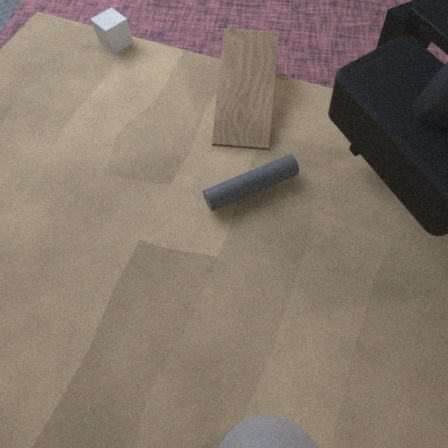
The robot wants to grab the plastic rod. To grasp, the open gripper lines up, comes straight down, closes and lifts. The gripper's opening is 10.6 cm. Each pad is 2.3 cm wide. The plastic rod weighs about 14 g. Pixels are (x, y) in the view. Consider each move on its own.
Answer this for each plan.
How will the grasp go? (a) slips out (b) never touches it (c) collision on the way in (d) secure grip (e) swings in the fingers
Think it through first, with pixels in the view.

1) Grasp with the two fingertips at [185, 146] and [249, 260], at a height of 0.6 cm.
Way in: clear.
The fingers overlap it by 1.0 cm from their tips.
Width at the pads: 1.6 cm
Once gripped, the pads press on it head-on.
Weight: about 14 g
Center of mass: [251, 182], 2.9 cm horizontally from the middle of where it's gripped
The pads can hold that.
Answer: d

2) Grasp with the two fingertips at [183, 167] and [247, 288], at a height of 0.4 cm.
Way in: clear.
The fingers overlap it by 1.3 cm from their tips.
Width at the pads: 1.6 cm
Once gripped, the pads press on it about 5° from head-on.
Weight: about 14 g
Center of mass: [251, 182], 3.3 cm horizontally from the middle of where it's gripped
The pads can hold that.
Answer: d

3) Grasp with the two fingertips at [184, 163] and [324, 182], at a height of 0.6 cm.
Way in: clear.
The fingers overlap it by 1.0 cm from their tips.
Width at the pads: 3.9 cm
Once gripped, the pads press on it head-on.
Weight: about 14 g
Center of mass: [251, 182], 1.5 cm horizontally from the middle of where it's gripped
The pads can hold that.
Answer: d

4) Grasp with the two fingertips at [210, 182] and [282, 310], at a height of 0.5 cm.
Way in: clear.
The fingers overlap it by 1.2 cm from their tips.
Width at the pads: 2.1 cm
Once gripped, the pads press on it head-on.
Weight: about 14 g
Center of mass: [251, 182], 2.7 cm horizontally from the middle of where it's gripped
The pads can hold that.
Answer: d

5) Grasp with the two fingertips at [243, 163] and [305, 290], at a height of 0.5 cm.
Way in: clear.
The fingers overlap it by 1.1 cm from their tips.
Width at the pads: 1.6 cm
Once gripped, the pads press on it head-on.
Weight: about 14 g
Center of mass: [251, 182], 0.2 cm horizontally from the middle of where it's gripped
The pads can hold that.
Answer: d
